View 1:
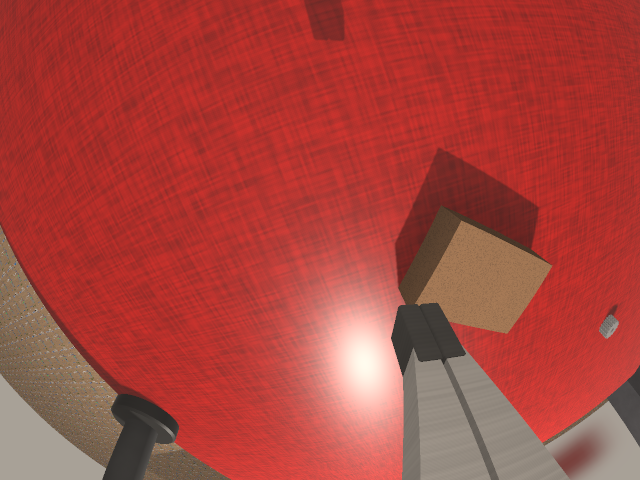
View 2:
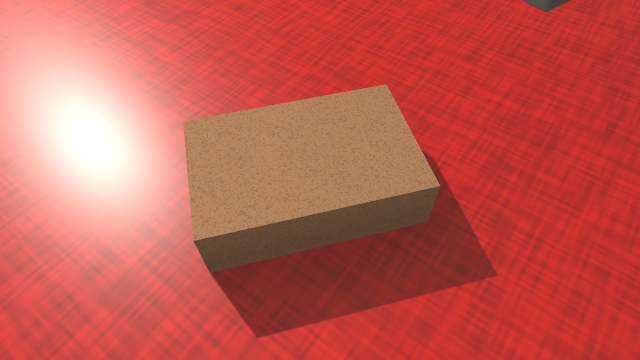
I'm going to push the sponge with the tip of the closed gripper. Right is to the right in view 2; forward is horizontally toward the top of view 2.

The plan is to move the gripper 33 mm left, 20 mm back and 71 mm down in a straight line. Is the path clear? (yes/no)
no
